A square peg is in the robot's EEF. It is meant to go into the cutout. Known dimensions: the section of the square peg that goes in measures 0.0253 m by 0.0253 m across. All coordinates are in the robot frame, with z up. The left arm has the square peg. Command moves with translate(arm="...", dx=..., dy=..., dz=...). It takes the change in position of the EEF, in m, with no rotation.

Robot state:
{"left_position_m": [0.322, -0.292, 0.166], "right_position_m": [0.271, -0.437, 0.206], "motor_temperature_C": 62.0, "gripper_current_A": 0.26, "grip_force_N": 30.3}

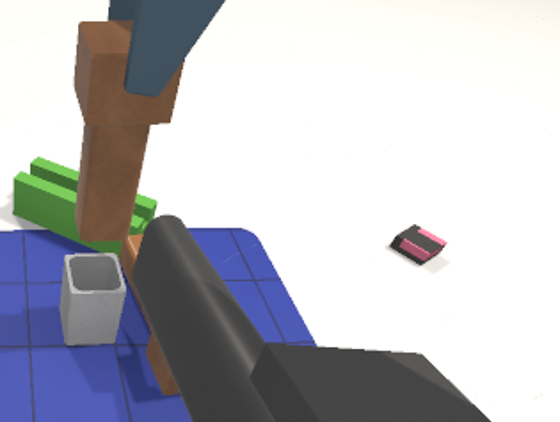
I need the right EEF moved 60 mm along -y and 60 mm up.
translate(arm="right", dx=0.000, dy=-0.060, dz=0.060)
